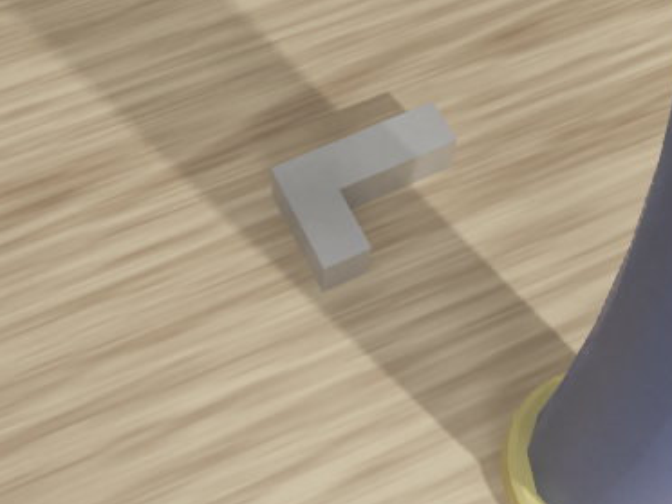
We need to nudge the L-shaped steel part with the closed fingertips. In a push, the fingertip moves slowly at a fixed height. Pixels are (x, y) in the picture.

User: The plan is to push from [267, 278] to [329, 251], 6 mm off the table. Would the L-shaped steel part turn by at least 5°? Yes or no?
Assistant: Yes
